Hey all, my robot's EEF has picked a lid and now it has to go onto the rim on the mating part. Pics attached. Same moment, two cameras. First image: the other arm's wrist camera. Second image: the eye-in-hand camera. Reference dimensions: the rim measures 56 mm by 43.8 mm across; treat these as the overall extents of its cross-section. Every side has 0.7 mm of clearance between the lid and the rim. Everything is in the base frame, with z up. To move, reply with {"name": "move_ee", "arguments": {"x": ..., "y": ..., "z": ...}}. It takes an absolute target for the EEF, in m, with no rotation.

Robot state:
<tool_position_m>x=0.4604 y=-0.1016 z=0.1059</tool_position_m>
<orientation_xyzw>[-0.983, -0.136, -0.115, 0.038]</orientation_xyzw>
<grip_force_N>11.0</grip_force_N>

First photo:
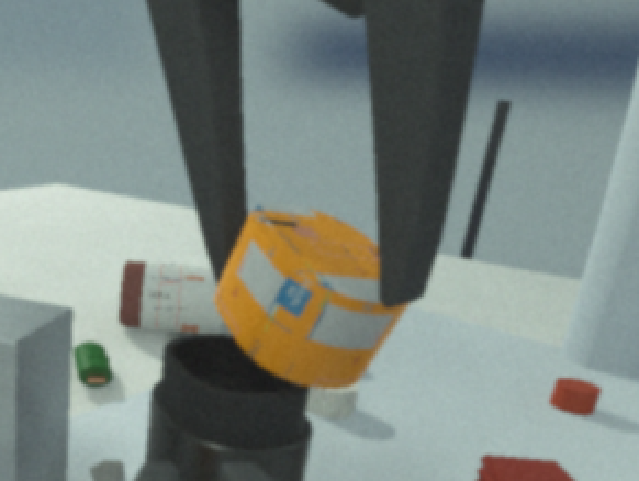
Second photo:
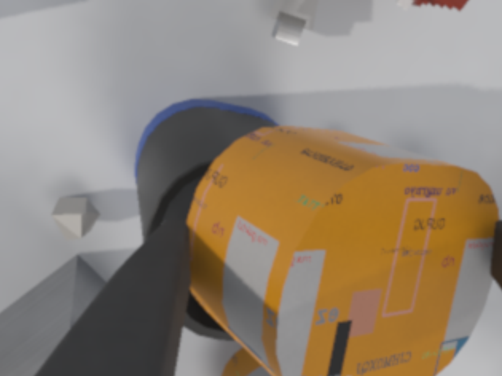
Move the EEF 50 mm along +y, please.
{"name": "move_ee", "arguments": {"x": 0.4604, "y": -0.0516, "z": 0.1059}}
